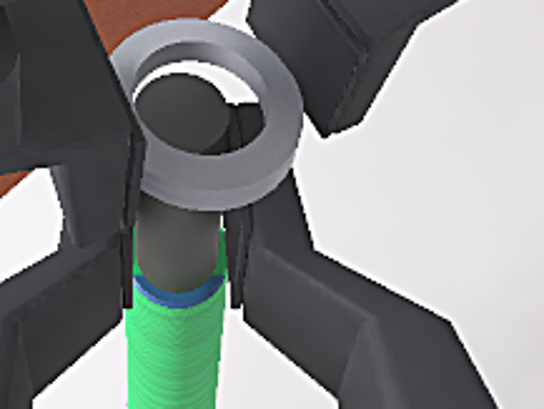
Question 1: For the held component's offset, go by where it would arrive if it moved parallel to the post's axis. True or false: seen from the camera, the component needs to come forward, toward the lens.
False
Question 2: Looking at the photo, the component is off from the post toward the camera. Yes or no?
Yes
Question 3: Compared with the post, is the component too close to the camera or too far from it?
Too close
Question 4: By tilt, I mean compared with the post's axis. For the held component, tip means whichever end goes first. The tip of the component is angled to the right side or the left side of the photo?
It is angled to the left side.
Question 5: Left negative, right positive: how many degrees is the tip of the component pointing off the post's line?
-4°
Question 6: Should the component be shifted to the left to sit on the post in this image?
Yes
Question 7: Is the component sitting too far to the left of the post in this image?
No
